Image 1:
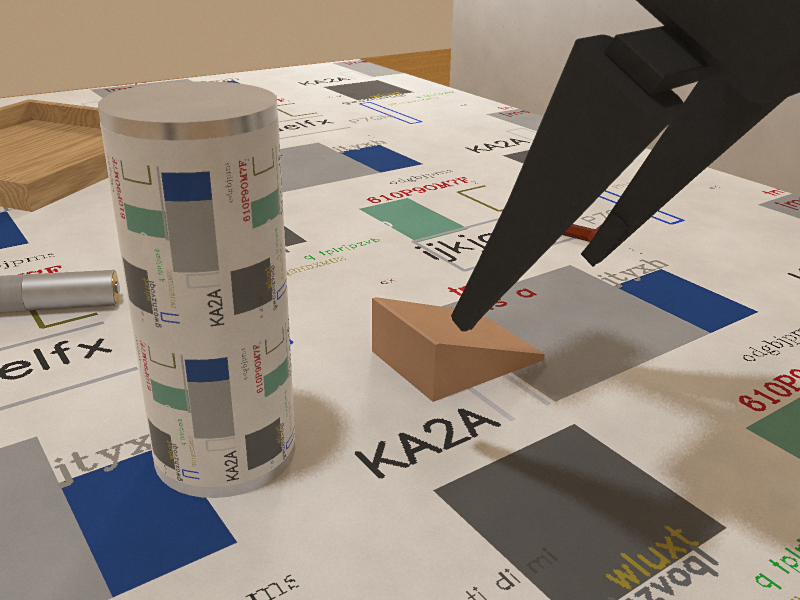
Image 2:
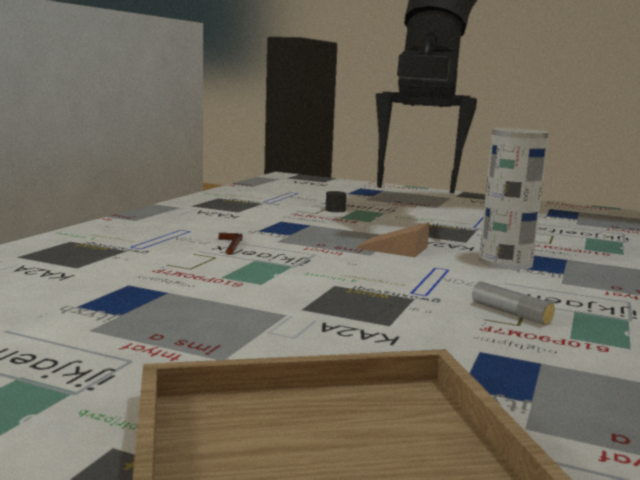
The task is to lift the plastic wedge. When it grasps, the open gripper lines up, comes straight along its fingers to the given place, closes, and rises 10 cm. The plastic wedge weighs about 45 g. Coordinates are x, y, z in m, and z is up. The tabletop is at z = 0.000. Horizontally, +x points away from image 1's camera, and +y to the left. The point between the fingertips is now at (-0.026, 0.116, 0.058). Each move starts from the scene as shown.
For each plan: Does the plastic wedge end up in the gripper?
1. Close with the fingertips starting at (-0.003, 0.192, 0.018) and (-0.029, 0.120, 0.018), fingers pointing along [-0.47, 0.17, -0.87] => No
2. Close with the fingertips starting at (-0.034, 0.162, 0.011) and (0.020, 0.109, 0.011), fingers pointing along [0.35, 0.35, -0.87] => No
